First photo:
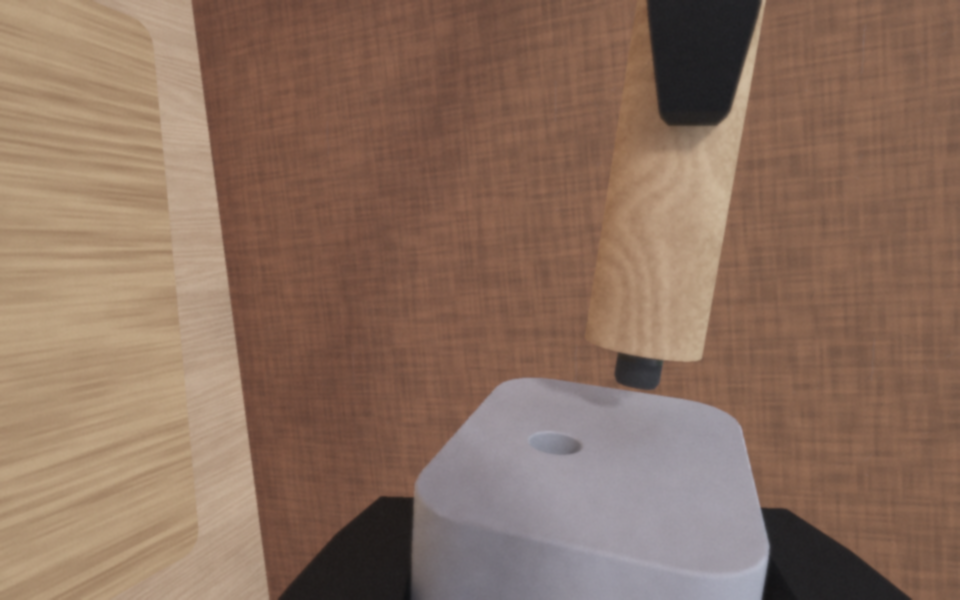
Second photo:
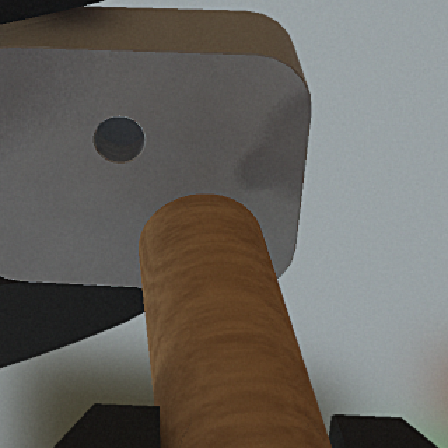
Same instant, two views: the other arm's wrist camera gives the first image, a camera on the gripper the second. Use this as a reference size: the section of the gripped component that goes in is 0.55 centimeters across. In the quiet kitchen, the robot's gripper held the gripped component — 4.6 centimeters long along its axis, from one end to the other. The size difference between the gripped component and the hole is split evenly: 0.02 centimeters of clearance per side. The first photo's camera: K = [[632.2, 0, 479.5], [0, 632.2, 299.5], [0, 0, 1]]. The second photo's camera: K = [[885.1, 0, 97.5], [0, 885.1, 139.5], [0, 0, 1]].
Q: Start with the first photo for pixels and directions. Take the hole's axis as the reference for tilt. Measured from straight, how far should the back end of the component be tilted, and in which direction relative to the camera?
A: 5.8°, toward the camera

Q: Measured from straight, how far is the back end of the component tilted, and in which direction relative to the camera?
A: 5.8°, away from the camera

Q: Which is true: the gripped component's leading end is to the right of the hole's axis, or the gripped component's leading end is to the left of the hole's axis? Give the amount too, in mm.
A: 8.6 mm right

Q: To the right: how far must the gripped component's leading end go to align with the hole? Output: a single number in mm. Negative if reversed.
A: -8.6

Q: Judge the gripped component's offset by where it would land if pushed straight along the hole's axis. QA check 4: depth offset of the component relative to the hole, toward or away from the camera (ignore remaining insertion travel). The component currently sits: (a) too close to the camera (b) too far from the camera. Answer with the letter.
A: b

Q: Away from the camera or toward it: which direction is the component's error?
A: Away from the camera.

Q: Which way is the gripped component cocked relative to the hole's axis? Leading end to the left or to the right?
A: left

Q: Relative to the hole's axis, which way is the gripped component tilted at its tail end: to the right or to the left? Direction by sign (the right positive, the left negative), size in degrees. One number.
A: +3.1
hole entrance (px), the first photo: (555, 442)
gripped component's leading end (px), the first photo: (635, 384)
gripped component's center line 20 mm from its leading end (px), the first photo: (662, 222)
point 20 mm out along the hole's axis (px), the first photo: (570, 270)
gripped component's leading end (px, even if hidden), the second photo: (195, 223)
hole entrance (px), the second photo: (119, 140)
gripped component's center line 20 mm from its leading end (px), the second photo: (219, 337)
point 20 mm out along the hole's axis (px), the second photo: (106, 227)
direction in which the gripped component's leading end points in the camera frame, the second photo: [-0.02, -0.47, 0.88]
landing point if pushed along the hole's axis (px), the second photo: (195, 200)
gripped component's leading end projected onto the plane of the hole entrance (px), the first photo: (631, 424)
